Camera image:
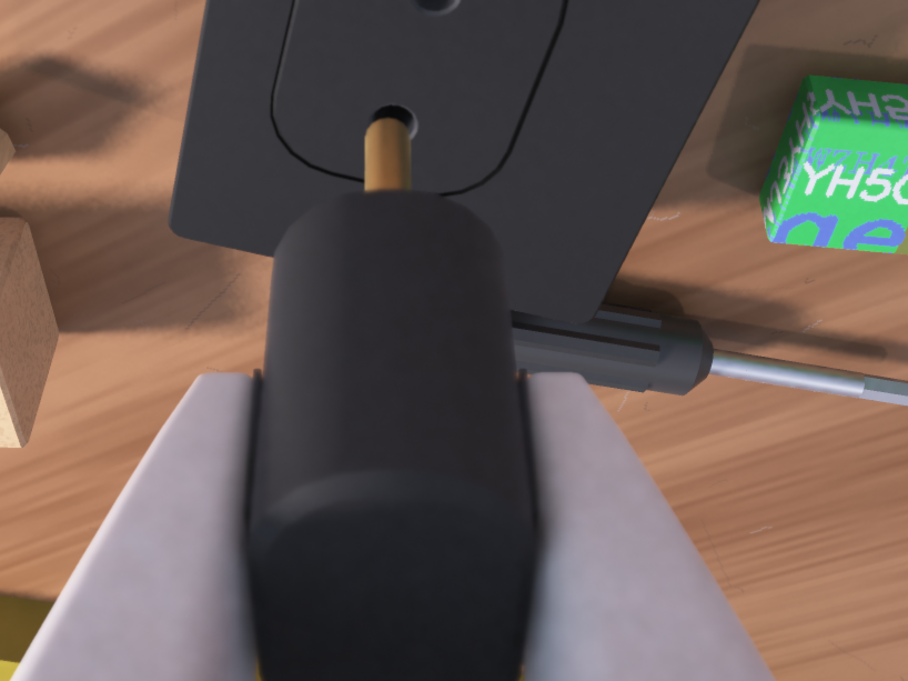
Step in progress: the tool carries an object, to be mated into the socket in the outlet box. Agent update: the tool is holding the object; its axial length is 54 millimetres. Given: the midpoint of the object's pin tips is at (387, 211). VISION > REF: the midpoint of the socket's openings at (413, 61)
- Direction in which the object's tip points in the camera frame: [0.00, -0.71, 0.70]
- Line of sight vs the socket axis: 33 deg
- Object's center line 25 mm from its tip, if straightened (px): (376, 383)
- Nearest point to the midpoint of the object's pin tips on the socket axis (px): (405, 212)
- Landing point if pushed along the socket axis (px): (396, 60)
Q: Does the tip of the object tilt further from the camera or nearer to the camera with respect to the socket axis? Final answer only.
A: Further
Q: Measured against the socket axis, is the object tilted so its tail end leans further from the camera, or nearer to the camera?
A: Nearer
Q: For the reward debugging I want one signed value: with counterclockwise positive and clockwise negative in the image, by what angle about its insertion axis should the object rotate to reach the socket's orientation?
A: -14°
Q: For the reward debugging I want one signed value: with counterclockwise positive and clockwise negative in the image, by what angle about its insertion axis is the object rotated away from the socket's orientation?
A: 14°
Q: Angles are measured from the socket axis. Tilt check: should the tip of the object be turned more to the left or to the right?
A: right
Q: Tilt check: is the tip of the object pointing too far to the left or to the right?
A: left
